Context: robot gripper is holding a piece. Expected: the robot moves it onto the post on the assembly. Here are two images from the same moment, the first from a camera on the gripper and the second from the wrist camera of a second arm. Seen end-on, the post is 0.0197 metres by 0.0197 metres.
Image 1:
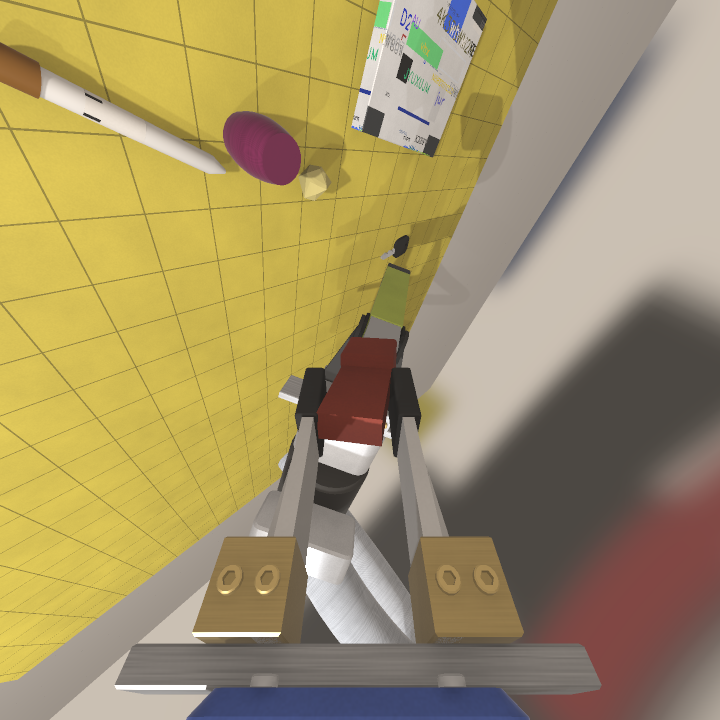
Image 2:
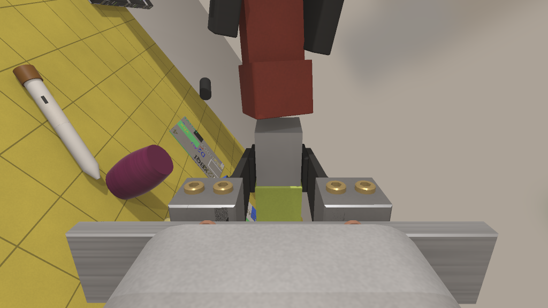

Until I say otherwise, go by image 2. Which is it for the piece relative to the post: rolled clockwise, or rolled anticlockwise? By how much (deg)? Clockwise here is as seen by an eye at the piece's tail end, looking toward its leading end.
Anticlockwise, 20.3°

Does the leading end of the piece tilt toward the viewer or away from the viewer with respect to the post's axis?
Toward

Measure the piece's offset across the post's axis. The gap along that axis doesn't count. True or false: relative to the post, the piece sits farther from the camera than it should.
True

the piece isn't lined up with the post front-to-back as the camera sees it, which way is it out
back, away from the camera

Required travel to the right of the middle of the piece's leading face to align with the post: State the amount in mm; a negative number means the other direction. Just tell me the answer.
+1.0

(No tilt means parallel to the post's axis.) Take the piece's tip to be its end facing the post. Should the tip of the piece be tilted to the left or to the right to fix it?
The tip should be tilted to the left.

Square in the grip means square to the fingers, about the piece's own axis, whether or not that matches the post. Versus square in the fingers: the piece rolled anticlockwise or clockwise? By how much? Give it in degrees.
Anticlockwise, 1.0°
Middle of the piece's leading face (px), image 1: (373, 359)
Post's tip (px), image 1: (374, 357)
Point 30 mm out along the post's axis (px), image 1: (365, 394)
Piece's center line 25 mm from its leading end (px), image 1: (365, 382)
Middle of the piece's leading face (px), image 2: (276, 113)
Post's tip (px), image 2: (278, 124)
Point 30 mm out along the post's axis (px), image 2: (278, 52)
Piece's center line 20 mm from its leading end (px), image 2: (273, 65)
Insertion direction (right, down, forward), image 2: [0.01, 0.90, 0.44]
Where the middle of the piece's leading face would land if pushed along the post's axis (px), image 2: (276, 123)
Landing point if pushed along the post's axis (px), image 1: (374, 354)
